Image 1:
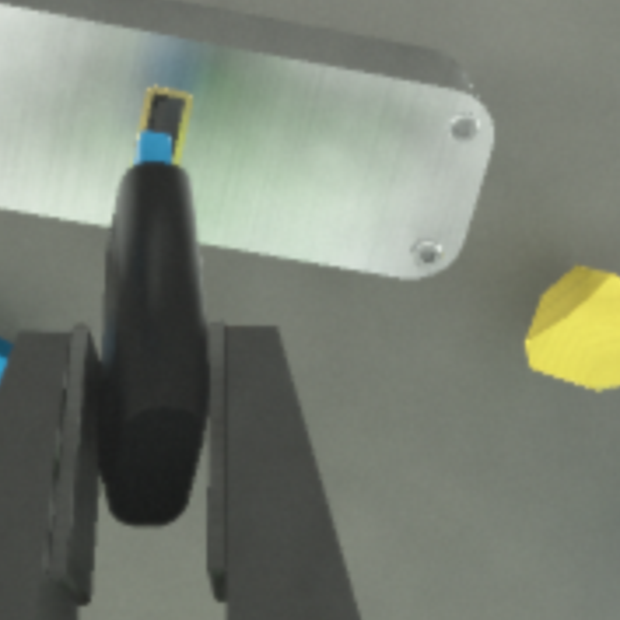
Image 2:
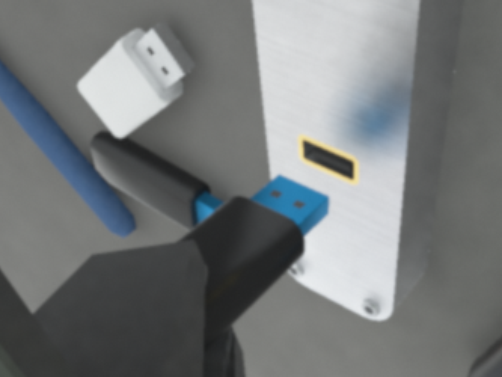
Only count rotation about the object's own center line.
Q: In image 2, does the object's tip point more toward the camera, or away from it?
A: away
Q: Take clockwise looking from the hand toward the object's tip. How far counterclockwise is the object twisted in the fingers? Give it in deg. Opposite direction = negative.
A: -13
